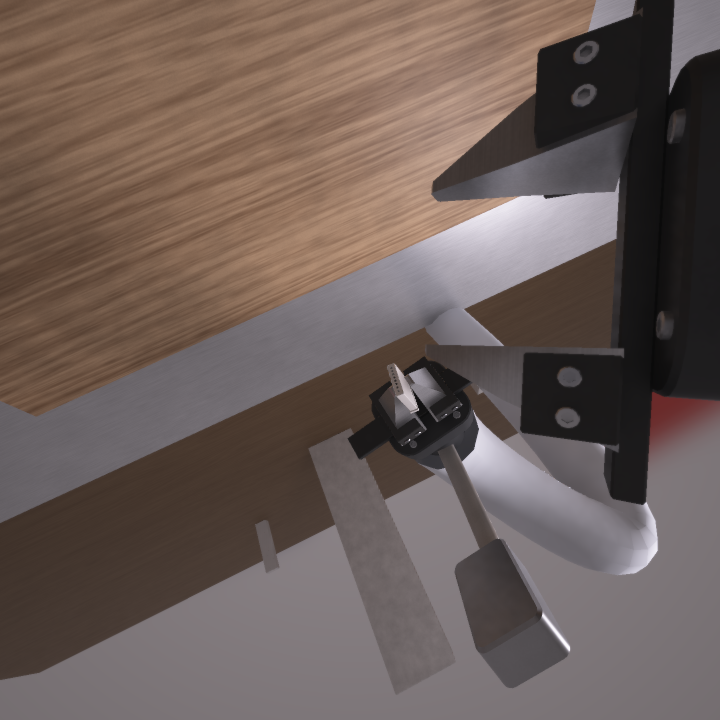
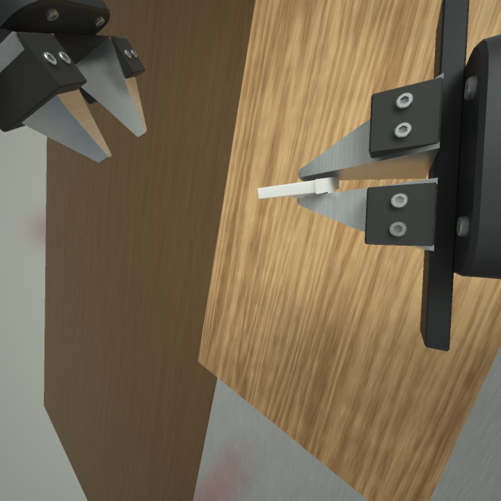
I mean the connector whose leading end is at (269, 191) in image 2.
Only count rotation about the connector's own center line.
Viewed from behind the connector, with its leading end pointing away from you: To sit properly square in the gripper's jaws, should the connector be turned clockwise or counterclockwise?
clockwise
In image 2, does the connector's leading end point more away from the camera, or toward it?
away
